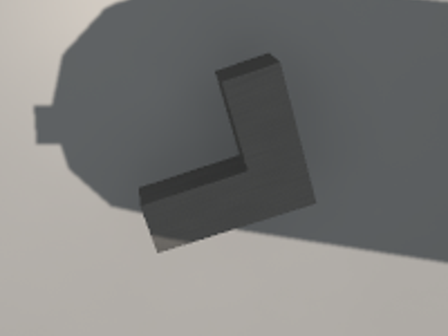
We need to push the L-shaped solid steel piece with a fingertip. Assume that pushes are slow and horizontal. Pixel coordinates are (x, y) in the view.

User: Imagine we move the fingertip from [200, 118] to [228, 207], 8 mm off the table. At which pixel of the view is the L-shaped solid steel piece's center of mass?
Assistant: [236, 166]

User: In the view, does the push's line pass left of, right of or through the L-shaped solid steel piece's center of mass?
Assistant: Left of it

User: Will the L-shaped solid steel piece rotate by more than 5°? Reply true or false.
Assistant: true
